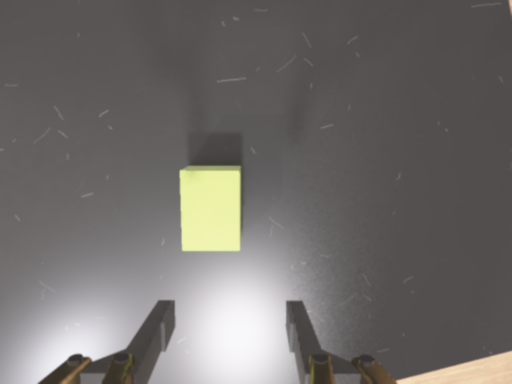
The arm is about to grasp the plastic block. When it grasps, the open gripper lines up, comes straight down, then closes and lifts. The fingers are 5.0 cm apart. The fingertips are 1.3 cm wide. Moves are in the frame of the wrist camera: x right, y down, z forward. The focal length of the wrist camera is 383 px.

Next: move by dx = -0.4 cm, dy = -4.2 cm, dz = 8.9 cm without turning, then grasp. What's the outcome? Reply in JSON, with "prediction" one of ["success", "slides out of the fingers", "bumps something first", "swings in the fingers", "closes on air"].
{"prediction": "bumps something first"}
